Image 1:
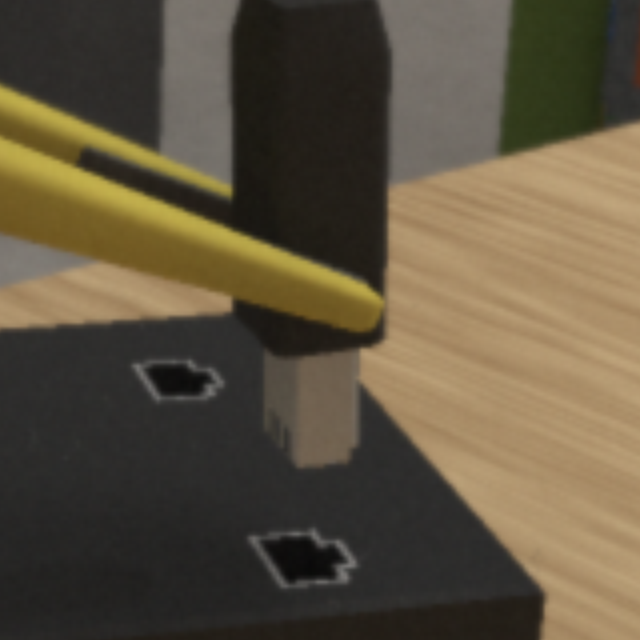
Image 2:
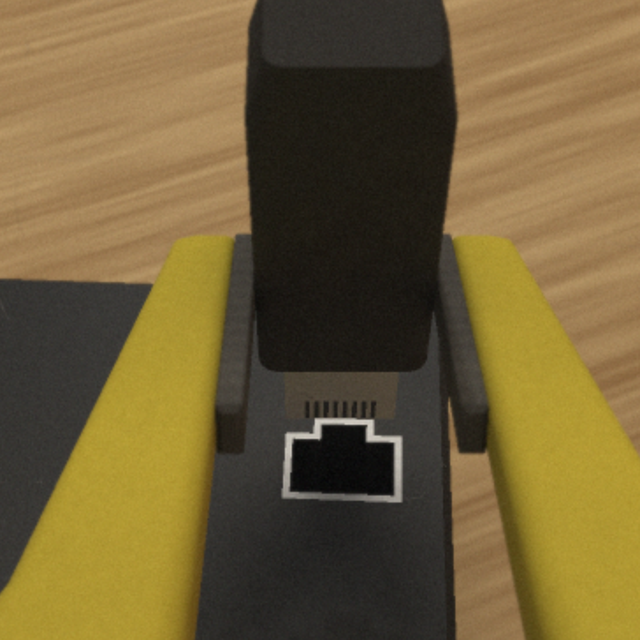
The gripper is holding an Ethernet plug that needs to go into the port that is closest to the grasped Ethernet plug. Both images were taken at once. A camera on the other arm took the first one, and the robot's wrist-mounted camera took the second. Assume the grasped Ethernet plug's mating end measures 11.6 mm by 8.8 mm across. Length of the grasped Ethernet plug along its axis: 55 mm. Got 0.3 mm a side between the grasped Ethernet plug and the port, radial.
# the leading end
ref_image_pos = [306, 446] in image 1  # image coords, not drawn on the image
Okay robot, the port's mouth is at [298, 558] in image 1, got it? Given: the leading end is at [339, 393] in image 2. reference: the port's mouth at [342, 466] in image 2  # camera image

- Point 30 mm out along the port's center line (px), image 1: [312, 328]
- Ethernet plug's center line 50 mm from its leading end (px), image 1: [310, 34]
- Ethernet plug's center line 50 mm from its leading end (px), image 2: [350, 61]
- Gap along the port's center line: 15 mm
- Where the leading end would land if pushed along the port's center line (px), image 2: [337, 463]
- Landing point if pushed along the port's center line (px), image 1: [300, 556]

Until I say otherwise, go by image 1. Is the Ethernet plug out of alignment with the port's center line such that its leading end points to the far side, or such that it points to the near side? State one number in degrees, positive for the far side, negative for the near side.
1

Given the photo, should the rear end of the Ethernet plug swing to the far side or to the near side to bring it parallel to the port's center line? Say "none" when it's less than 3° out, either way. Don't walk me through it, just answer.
none

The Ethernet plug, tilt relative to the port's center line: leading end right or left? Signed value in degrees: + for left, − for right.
-3

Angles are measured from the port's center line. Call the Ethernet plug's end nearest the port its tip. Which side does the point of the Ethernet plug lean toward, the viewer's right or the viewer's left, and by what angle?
The viewer's right, 3°

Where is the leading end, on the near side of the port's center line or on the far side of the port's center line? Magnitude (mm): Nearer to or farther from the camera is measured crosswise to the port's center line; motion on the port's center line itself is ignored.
Far side, 1 mm

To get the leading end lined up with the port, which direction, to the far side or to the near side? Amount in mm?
Near side, 1 mm

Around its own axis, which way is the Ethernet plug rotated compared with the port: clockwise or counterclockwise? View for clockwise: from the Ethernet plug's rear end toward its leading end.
Counterclockwise

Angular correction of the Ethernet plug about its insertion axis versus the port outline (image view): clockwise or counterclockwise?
clockwise

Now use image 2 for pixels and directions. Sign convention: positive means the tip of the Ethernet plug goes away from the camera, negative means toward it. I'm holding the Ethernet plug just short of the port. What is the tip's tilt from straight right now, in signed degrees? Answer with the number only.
3

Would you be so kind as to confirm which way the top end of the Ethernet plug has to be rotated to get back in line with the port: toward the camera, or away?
Away
